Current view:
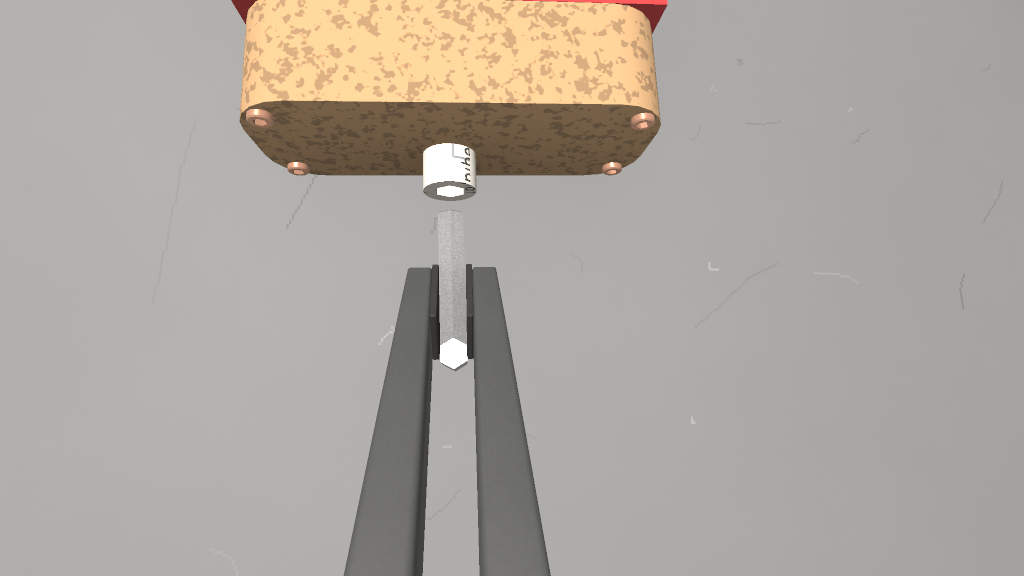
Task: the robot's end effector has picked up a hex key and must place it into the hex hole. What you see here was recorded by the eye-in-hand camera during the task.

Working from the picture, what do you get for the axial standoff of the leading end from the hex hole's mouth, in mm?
5.4 mm

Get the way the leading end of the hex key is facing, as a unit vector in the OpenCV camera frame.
[-0.04, -0.98, 0.19]

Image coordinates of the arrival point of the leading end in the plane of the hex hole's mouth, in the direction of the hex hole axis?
[450, 191]

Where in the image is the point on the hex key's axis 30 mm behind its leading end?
[453, 343]

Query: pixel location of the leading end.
[450, 213]

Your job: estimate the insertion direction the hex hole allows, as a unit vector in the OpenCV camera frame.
[-0.04, -0.98, 0.19]

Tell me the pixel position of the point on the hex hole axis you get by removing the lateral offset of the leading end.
[450, 213]

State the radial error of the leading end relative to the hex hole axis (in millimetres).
0.1 mm
